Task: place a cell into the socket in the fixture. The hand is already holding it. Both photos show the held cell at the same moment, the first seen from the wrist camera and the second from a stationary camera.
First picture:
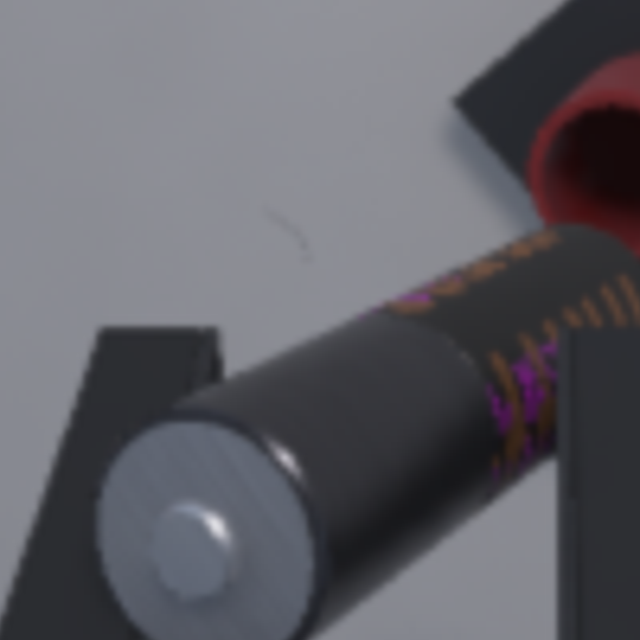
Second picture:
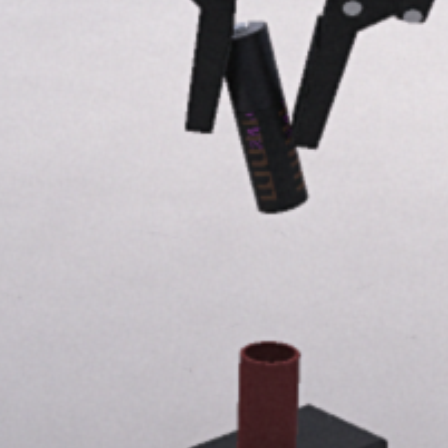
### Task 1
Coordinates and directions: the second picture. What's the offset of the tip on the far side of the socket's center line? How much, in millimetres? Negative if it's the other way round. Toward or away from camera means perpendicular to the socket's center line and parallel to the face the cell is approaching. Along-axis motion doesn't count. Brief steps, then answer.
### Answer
Tip at [283, 204], socket at [269, 352]
Gap along the axis ≈ 45.3 mm
Pushed straight in, it lands at [277, 356]
Its miss has a component of 3.4 px towards the camera
Scale that way ≈ 1.39 px/mm
Offset = 3.4 / 1.39 = 2.4 mm
So: -2.4
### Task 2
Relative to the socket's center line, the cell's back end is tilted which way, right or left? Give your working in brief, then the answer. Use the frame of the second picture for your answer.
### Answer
Tip at [283, 204]
50 mm back along its center line: [240, 29]
If it were straight, that would be at [290, 23]
The difference has a component of 49.4 px left
At about 3.81 px/mm, that's 49.4 / 3.81 = 13.0 mm
Its back end leans asin(13.0 / 50) = 15° that way, so its tip points right
So: Left
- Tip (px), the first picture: [576, 316]
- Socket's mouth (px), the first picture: [614, 177]
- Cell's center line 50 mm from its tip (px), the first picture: [202, 546]
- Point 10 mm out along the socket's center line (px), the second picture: [271, 319]
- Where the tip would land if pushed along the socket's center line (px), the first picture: [635, 203]
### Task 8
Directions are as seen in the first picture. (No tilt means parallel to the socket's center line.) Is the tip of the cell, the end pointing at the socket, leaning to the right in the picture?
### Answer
Yes
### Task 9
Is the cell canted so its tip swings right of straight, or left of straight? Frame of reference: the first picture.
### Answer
Right
